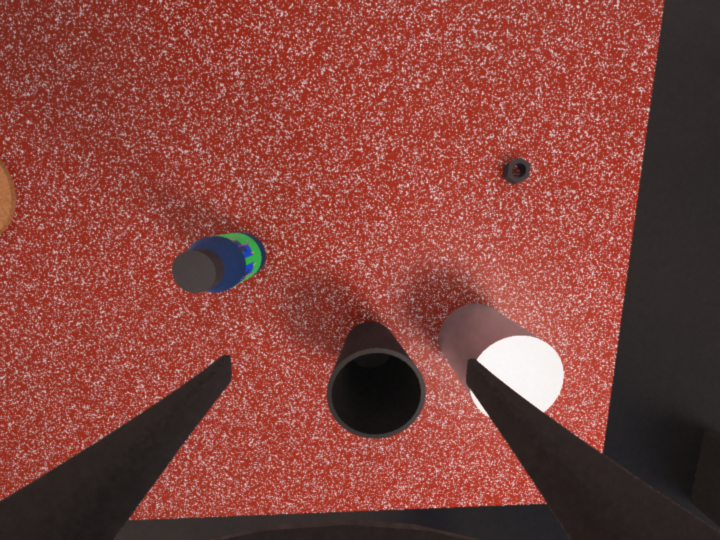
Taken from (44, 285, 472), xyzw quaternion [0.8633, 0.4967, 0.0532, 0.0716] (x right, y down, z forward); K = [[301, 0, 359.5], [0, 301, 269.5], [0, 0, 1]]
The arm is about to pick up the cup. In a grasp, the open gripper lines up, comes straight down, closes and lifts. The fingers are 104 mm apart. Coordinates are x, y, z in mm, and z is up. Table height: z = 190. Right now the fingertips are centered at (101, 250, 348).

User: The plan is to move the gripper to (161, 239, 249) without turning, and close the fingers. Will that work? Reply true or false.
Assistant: true

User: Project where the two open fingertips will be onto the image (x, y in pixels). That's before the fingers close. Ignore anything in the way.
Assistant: (312, 372) and (441, 374)

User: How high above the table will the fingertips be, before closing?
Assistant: 59 mm

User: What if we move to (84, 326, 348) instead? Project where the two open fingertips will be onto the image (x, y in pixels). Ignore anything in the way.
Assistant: (361, 247) and (608, 253)

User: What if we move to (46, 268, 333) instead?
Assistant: (210, 235) and (436, 241)

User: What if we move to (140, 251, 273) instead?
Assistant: (306, 358) and (452, 360)

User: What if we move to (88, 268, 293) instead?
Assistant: (280, 291) and (449, 294)
